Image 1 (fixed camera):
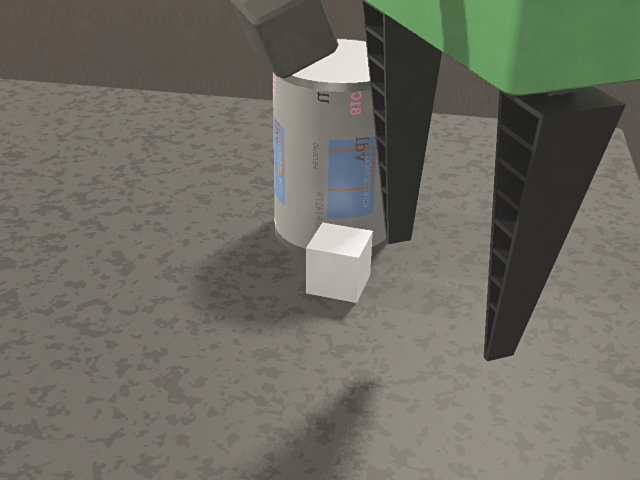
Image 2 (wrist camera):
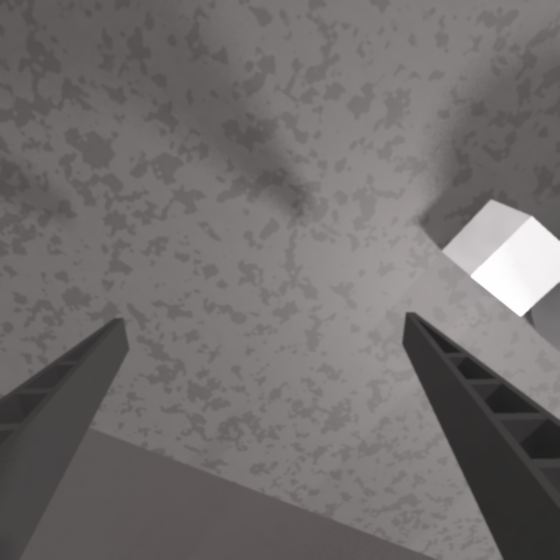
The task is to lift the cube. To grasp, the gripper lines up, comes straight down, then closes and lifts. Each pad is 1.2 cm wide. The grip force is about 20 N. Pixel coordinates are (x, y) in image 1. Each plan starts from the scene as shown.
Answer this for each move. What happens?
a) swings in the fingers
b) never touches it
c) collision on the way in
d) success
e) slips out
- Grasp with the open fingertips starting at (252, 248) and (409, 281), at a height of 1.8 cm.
d
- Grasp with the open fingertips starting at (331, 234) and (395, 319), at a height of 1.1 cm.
c
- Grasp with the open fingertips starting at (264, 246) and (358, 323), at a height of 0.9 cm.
e
